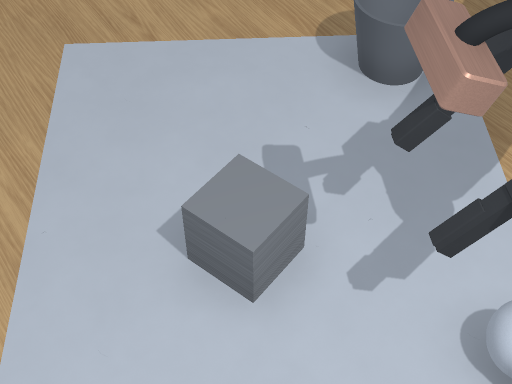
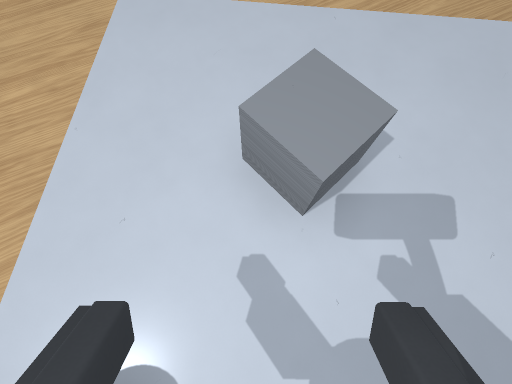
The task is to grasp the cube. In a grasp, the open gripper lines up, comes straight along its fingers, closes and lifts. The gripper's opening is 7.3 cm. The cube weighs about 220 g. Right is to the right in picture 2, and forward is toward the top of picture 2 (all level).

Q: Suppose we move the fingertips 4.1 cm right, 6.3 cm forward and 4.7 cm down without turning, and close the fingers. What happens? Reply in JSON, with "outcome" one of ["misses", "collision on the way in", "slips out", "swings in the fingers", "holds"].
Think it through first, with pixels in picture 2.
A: Open fingertips: (260, 186) and (395, 187)
Their height above the table: 5.1 cm
Way in: clear.
The fingers overlap it by 1.0 cm from their tips.
They meet a corner or a slope.
That's too steep for friction to hold.
Answer: {"outcome": "slips out"}

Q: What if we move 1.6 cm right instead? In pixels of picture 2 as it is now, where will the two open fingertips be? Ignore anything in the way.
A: (184, 321) and (423, 322)

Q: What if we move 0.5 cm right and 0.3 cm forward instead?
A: (150, 309) and (385, 310)

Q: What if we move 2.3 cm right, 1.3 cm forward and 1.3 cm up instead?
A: (202, 274) and (463, 276)

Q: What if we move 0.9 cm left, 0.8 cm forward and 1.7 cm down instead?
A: (131, 293) and (327, 294)
